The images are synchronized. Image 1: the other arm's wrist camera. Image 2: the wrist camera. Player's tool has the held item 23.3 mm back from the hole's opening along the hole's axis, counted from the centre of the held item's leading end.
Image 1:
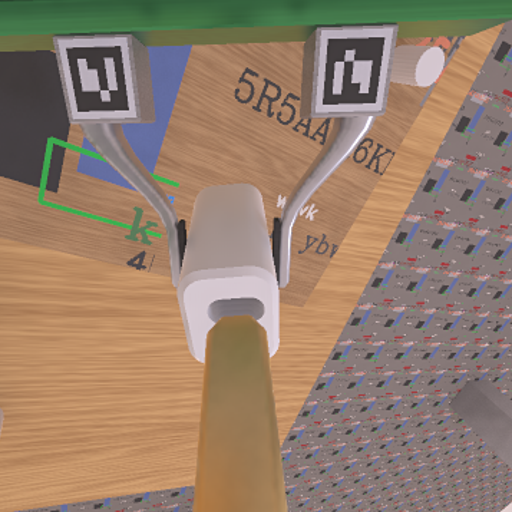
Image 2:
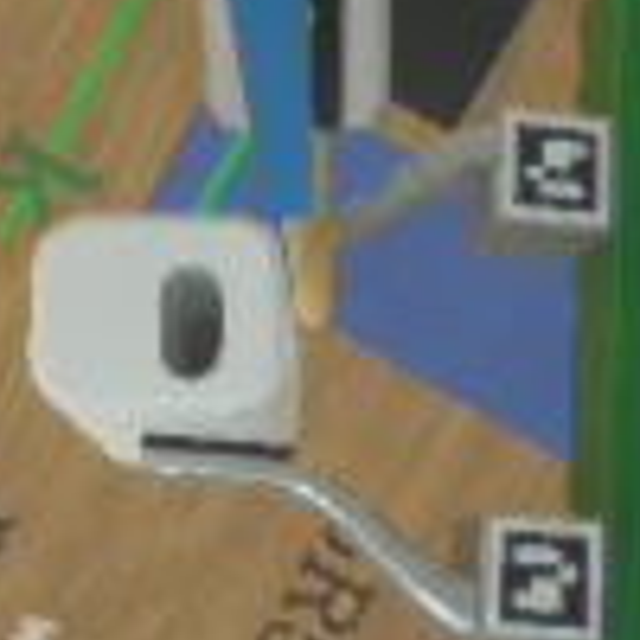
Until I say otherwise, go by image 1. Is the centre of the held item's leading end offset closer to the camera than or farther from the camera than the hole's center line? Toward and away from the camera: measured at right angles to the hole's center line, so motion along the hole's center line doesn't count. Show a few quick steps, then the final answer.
Image 1: leading end at [236, 320], hole at [236, 311]
Image 2: leading end at [313, 288], hole at [191, 322]
Let g be the gap along the axis, d the offset away from image 1's camera, and s the offset to the right in image 1
s ≈ 0.0 mm
In image 1 it looks 1.6 mm out along the axis: 0.6 g + 0.8 d = 1.6
In image 2 it looks 13.5 mm across the axis (right is positive): -0.88 d - 0.48 s = 13.5
Solving: g = 23.1 mm, d = -15.3 mm
So: closer
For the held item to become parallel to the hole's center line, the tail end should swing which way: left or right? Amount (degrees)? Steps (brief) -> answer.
Leading end at [236, 320]
30 mm back along its center line: [239, 485]
If it were straight, that would be at [239, 485]
The difference has a component of 0.0 px left
At about 8.91 px/mm, that's 0.0 / 8.91 = 0.0 mm
Its tail end leans asin(0.0 / 30) = 0° that way
So: 0°
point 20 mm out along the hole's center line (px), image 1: [237, 368]
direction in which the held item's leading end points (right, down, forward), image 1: [0.00, -0.63, 0.78]
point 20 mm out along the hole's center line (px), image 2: [174, 286]
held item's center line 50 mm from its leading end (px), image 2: [301, 150]
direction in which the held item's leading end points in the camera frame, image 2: [0.05, 0.24, 0.97]
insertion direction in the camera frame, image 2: [0.05, 0.24, 0.97]
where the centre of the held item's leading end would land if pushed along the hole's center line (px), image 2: [316, 329]
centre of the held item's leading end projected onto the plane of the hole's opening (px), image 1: [234, 255]
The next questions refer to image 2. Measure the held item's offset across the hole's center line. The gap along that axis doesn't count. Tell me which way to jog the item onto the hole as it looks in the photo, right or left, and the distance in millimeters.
Left, 15.3 millimeters
